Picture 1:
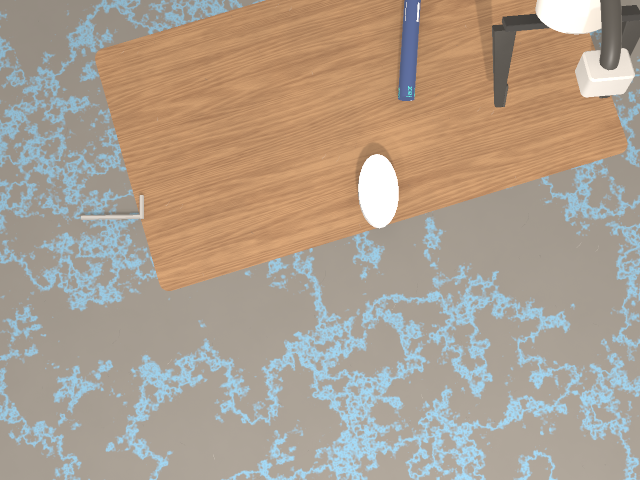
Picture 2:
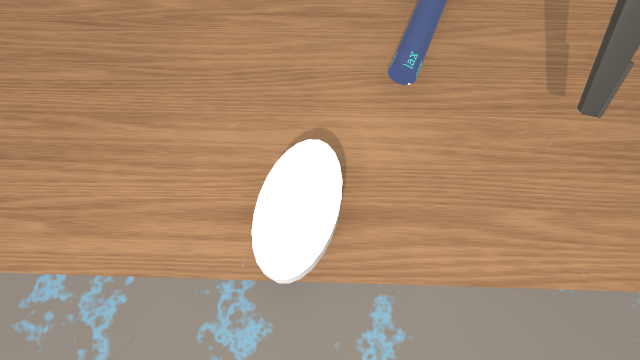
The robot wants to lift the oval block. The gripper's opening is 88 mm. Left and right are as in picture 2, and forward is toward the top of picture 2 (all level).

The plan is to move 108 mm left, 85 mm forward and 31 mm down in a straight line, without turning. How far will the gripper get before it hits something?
About 79 mm
